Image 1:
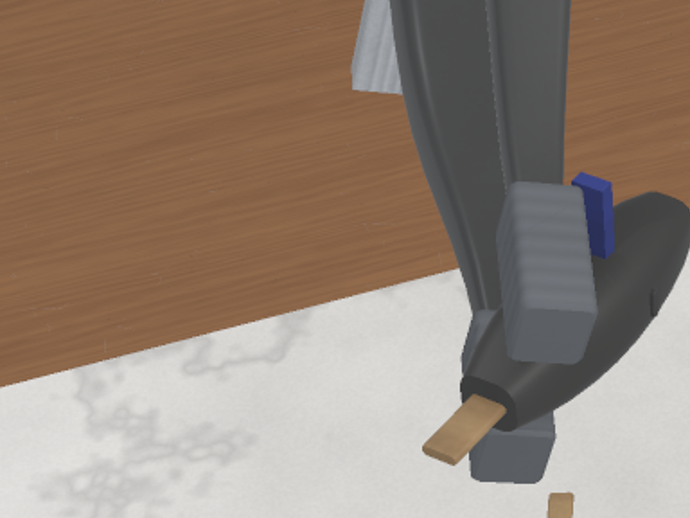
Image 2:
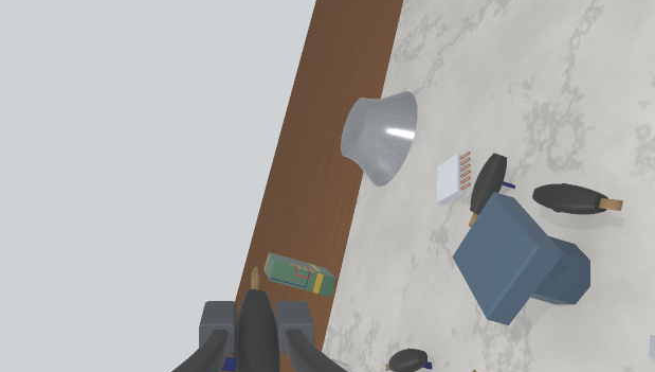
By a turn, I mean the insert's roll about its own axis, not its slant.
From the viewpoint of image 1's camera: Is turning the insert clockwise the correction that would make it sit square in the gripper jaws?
yes
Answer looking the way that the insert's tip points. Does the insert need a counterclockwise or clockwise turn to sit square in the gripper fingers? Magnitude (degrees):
17° counterclockwise
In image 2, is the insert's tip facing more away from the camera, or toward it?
away
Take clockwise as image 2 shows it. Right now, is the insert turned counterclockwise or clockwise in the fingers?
clockwise
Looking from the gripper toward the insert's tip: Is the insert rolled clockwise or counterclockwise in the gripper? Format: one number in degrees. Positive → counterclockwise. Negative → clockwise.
-17
